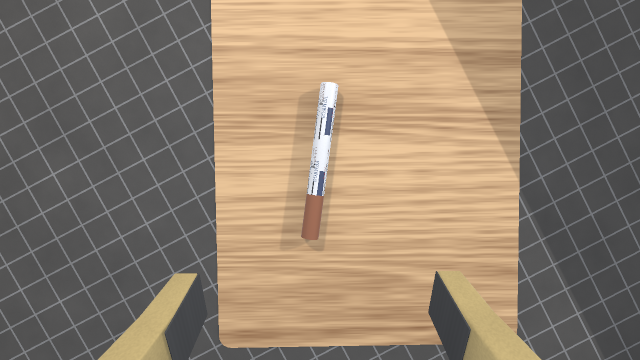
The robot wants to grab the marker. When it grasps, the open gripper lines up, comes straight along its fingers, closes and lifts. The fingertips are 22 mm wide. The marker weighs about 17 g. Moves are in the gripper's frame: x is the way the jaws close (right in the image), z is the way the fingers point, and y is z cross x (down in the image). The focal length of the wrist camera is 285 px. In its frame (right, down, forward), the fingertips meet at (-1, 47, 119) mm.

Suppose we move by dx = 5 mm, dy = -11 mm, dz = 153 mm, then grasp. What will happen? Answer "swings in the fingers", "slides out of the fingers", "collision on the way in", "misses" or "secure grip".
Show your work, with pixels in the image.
Open fingertips: (270, 157) and (376, 157)
Their height above the table: 11 mm
Way in: clear.
The fingers overlap it by 9 mm from their tips.
Width at the pads: 15 mm
Once gripped, the pads press on it about 10° from head-on.
Weight: about 17 g
Center of mass: (319, 162)
The pads can hold that.
Answer: secure grip
